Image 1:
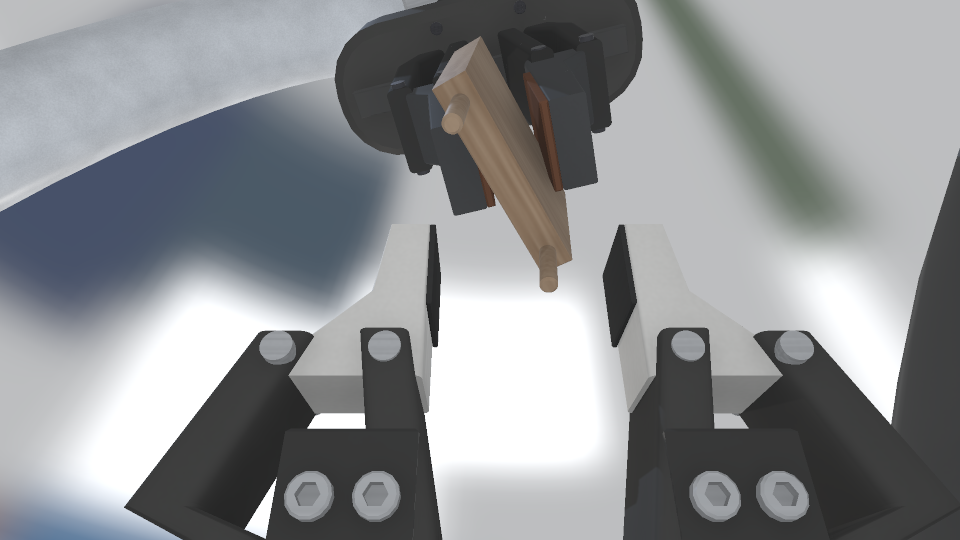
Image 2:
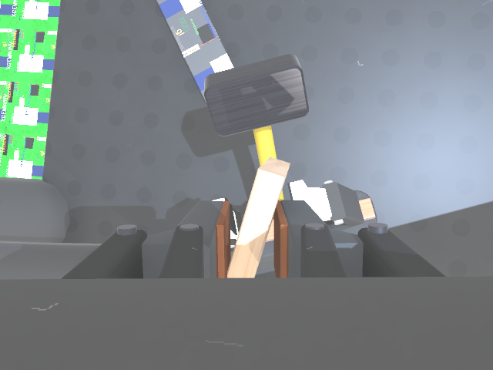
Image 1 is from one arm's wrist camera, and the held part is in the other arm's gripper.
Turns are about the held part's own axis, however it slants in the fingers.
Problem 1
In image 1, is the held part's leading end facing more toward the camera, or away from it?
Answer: toward

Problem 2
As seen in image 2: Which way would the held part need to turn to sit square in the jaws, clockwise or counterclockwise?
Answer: counterclockwise

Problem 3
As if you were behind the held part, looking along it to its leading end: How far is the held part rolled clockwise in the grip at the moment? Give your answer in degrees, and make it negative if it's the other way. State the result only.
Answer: 17.0

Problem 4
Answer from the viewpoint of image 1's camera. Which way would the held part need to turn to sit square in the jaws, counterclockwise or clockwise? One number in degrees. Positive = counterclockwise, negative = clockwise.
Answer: -17.0
